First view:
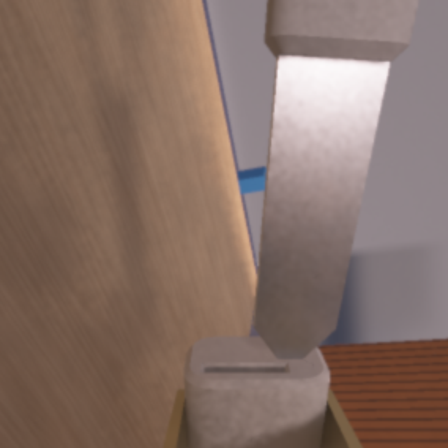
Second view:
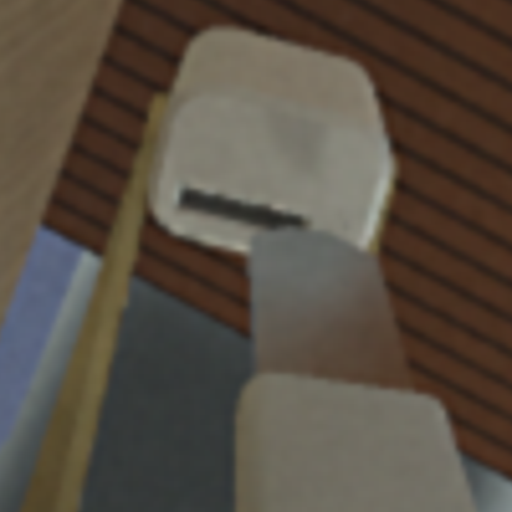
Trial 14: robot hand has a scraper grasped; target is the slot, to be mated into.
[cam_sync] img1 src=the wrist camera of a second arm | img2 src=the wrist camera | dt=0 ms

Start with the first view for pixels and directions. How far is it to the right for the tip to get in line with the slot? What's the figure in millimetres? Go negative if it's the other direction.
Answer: -9.9
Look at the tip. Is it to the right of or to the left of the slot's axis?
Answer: right
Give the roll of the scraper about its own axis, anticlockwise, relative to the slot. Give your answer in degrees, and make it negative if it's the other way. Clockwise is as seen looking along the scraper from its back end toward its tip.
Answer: 4
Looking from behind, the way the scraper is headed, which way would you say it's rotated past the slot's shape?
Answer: Counterclockwise.
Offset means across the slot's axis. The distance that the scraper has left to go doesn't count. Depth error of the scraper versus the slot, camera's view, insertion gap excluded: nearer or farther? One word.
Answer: farther
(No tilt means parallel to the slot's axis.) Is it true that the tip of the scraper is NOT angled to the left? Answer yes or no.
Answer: no
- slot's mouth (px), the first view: (244, 367)
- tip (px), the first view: (289, 357)
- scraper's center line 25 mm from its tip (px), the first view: (305, 248)
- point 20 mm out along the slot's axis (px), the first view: (246, 283)
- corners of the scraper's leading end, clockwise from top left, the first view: (276, 356), (301, 356), (302, 359), (277, 359)
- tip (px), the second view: (309, 232)
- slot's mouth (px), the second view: (241, 213)
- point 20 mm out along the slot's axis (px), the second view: (237, 259)
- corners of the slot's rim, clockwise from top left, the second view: (181, 186), (306, 219), (301, 239), (176, 207)
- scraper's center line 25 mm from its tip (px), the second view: (320, 301)
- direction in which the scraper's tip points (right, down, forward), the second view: [-0.06, -0.47, 0.88]
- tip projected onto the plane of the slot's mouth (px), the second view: (309, 227)
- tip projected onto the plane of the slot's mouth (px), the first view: (288, 366)
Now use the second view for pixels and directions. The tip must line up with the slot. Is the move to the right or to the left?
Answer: left
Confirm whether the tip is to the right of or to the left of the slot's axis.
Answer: right
